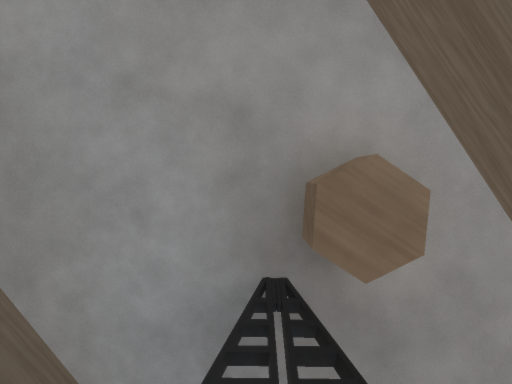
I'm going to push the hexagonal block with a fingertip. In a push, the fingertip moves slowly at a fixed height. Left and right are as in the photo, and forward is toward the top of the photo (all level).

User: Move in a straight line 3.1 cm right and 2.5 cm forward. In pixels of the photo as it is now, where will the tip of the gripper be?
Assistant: [331, 236]

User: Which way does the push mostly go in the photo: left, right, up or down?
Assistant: right

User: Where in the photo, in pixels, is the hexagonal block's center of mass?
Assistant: [360, 215]

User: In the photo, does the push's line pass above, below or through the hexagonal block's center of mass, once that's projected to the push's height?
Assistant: Through it

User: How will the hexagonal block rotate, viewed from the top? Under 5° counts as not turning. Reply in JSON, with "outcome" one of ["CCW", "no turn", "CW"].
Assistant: {"outcome": "no turn"}

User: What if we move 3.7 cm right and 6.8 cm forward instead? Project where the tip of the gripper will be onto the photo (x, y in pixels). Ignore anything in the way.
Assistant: [343, 157]

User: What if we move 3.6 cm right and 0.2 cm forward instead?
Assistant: [340, 278]
